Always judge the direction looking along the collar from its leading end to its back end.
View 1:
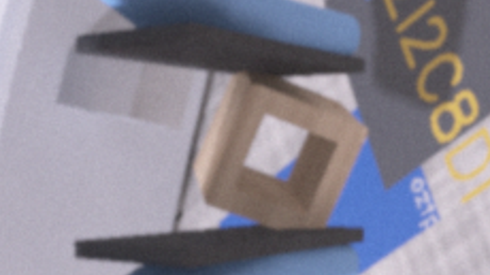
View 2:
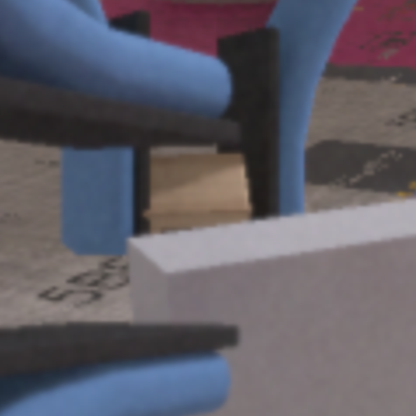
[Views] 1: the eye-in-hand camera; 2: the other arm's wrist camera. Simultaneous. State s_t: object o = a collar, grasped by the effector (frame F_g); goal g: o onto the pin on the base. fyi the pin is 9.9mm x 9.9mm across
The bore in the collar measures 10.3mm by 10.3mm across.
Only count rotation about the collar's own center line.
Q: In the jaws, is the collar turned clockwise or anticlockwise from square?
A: Anticlockwise

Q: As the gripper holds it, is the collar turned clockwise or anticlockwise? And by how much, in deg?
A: Anticlockwise, 20°
